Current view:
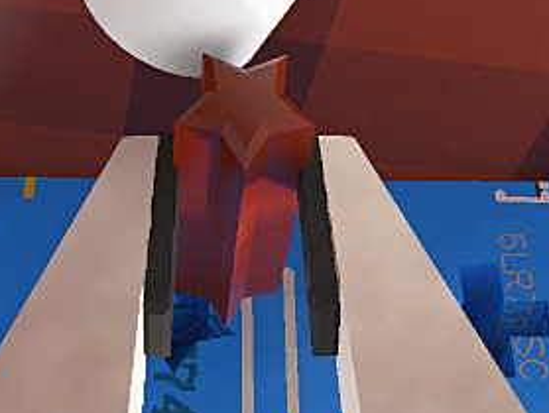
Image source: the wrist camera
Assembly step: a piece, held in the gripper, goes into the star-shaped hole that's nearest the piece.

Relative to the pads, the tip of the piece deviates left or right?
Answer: Left

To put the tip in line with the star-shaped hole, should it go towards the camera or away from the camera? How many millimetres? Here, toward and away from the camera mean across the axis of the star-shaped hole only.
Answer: 1.5 mm towards

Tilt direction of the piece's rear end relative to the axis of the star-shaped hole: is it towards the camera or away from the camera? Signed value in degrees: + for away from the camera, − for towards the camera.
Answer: -10

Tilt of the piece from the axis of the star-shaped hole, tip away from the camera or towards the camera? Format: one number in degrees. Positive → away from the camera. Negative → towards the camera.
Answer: 10

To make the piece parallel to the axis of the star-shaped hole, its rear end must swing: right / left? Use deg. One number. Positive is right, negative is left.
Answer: -1

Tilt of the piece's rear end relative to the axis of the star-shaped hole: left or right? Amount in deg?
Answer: 1 deg right
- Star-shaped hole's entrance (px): (175, 317)
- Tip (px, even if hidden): (225, 277)
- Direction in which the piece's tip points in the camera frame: [-0.07, 0.46, 0.89]
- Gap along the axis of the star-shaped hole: 7.4 mm
